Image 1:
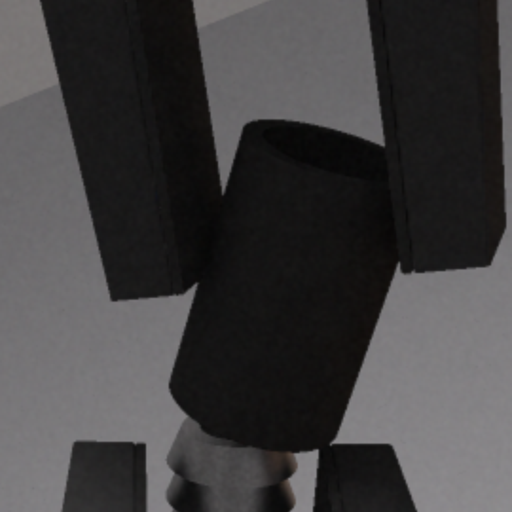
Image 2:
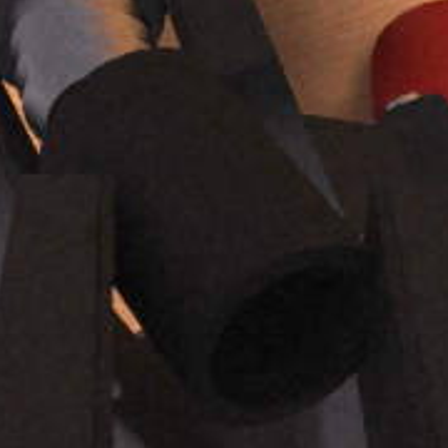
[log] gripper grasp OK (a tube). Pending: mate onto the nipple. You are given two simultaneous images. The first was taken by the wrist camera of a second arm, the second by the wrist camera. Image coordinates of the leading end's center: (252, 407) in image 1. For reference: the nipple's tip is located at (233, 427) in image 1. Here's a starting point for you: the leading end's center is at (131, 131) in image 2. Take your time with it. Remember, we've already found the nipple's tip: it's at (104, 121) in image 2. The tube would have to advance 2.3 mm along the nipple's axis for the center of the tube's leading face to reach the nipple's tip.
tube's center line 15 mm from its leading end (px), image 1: (296, 272)
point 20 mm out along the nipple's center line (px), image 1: (240, 234)
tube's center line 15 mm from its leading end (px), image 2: (214, 238)
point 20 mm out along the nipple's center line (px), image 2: (153, 271)
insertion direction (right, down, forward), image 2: [-0.16, -0.56, 0.82]
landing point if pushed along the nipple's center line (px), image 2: (125, 116)
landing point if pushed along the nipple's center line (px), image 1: (251, 428)
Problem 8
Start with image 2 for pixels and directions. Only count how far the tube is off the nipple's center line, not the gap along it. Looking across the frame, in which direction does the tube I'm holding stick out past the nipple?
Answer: To the right.
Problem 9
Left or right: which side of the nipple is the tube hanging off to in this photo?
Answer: right
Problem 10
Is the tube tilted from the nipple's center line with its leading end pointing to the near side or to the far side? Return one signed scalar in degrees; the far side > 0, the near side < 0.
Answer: -6
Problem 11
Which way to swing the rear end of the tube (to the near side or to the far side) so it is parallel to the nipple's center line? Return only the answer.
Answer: near side
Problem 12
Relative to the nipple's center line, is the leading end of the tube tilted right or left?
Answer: left
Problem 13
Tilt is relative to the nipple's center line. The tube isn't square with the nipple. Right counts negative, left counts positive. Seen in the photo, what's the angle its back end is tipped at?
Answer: -13°
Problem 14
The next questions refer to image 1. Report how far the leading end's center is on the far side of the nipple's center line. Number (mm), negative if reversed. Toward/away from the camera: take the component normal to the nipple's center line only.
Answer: -0.1
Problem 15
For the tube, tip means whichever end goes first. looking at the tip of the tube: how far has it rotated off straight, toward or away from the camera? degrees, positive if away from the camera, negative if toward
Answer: +5°
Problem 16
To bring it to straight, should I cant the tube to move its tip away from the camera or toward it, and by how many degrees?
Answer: Tip toward the camera, 5°
